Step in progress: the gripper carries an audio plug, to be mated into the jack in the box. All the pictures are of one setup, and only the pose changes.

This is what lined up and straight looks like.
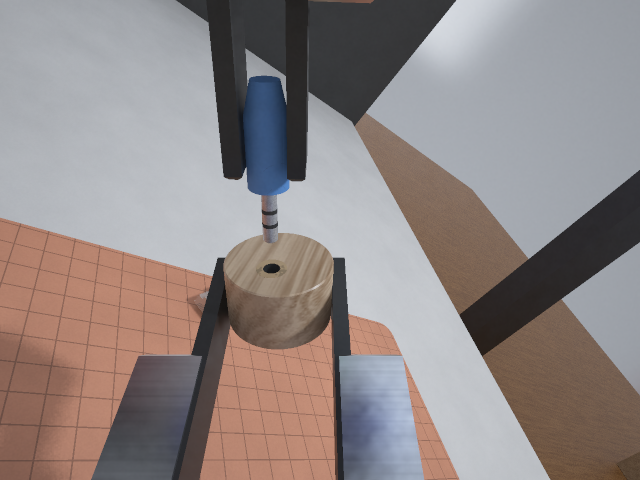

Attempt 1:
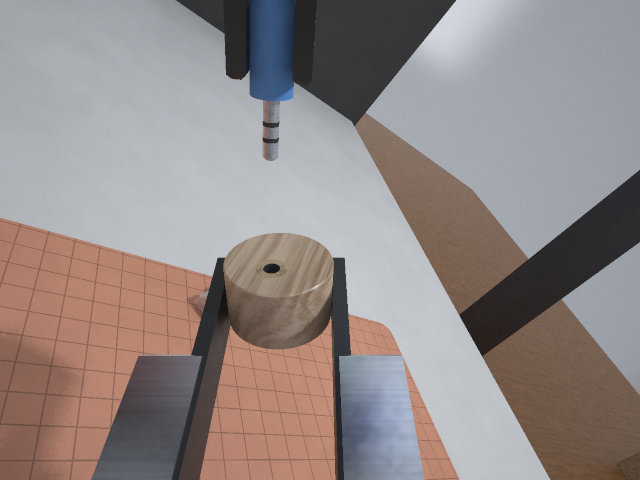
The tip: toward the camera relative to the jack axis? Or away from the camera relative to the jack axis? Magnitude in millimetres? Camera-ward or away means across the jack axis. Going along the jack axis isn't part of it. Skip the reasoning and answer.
away, 7 mm
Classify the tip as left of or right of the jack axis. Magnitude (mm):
right, 1 mm
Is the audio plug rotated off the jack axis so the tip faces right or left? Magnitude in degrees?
left, 3 degrees
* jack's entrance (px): [271, 268]
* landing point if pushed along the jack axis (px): [273, 252]
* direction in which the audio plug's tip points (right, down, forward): [-0.08, 0.84, 0.53]

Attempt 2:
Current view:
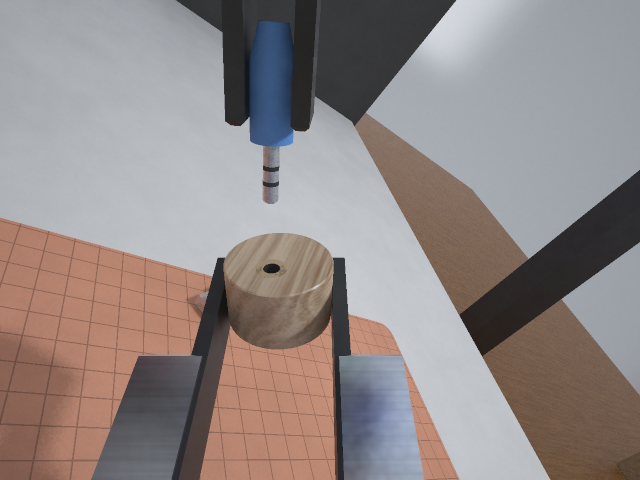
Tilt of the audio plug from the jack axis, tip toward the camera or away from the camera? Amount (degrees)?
toward, 4 degrees
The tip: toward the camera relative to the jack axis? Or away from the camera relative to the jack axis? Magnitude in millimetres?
away, 2 mm
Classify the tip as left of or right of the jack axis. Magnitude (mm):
0 mm
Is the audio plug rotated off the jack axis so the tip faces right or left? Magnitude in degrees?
left, 3 degrees
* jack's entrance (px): [271, 268]
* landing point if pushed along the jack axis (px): [272, 264]
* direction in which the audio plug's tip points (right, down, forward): [-0.07, 0.88, 0.47]

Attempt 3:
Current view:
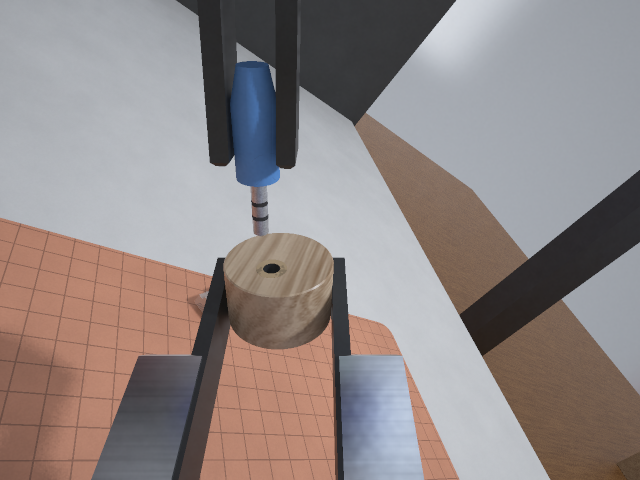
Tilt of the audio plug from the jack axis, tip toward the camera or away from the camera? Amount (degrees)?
away, 1 degree
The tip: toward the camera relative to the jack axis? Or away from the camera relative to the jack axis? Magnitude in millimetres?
toward, 1 mm
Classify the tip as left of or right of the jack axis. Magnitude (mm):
left, 2 mm
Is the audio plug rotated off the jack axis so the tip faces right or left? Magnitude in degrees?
0 degrees
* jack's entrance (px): [271, 268]
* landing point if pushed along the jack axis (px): [263, 272]
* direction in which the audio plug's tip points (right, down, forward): [-0.03, 0.83, 0.55]

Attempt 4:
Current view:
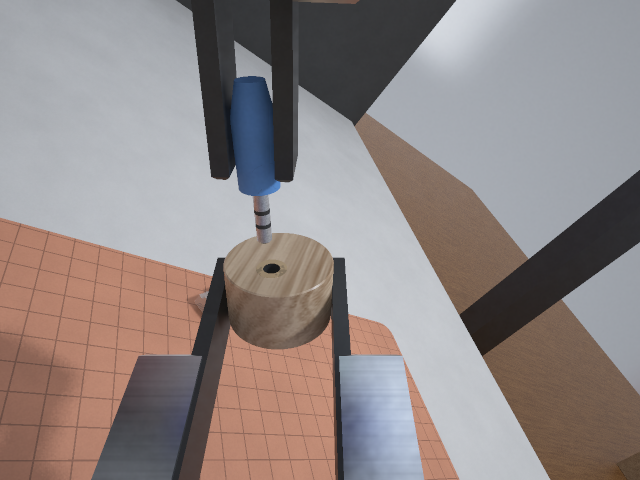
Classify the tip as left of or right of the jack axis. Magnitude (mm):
left, 1 mm
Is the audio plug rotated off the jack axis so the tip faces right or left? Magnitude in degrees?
right, 2 degrees
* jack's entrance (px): [271, 268]
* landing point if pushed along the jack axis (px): [266, 268]
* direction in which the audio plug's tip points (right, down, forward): [0.01, 0.84, 0.54]

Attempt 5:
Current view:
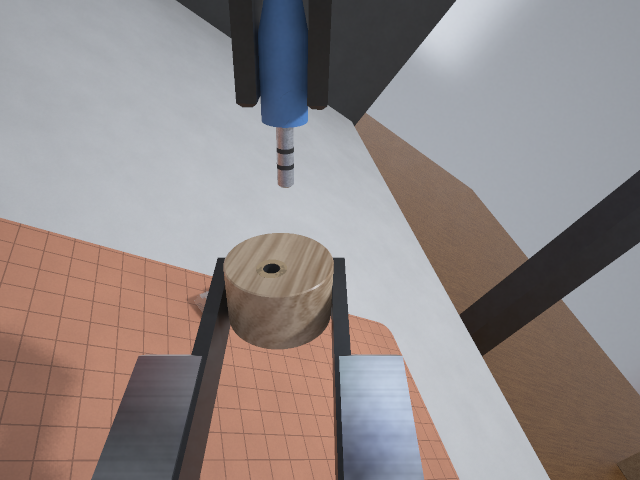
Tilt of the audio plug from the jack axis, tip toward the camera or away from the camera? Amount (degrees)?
0 degrees
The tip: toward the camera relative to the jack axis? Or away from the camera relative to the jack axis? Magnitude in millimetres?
toward, 2 mm
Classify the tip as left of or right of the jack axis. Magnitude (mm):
right, 4 mm
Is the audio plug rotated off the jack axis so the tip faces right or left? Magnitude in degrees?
0 degrees
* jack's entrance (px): [271, 268]
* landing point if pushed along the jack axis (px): [286, 271]
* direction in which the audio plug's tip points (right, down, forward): [-0.03, 0.84, 0.54]

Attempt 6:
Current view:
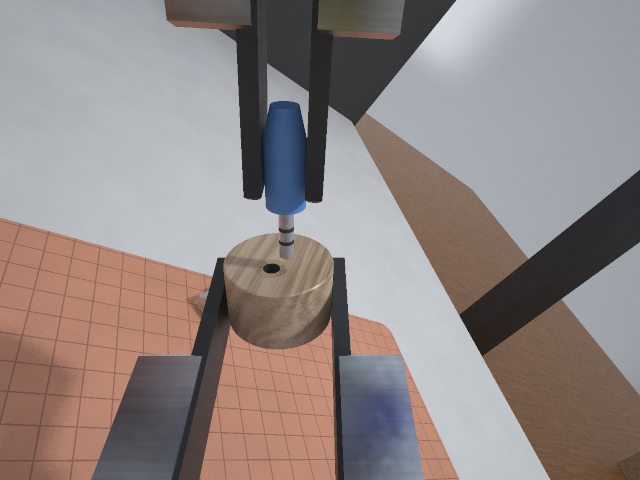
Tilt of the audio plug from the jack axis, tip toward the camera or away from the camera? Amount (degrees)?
0 degrees
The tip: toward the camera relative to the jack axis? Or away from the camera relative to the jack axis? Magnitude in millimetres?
0 mm
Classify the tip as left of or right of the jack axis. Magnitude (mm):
right, 4 mm
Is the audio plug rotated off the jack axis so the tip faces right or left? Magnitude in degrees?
0 degrees
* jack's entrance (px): [271, 268]
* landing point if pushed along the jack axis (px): [286, 267]
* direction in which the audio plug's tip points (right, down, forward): [-0.03, 0.84, 0.54]

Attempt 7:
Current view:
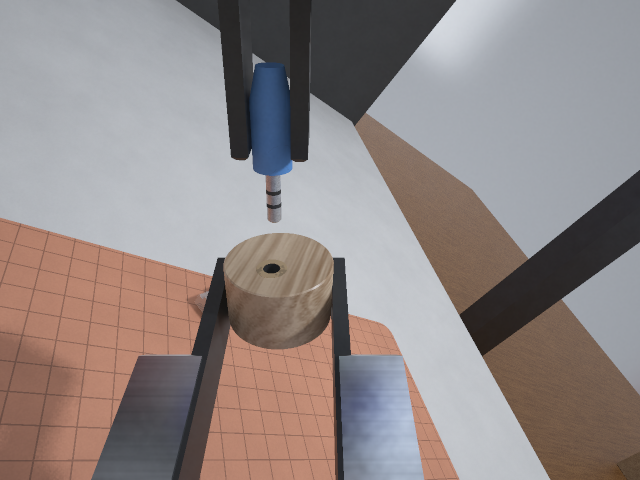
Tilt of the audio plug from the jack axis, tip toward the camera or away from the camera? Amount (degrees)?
0 degrees
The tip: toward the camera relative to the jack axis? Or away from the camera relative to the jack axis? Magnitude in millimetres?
away, 7 mm
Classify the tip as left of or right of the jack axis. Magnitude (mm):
right, 1 mm
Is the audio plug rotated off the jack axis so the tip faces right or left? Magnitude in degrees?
0 degrees
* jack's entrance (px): [271, 268]
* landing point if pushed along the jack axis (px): [275, 251]
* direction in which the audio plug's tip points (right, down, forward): [-0.03, 0.84, 0.54]
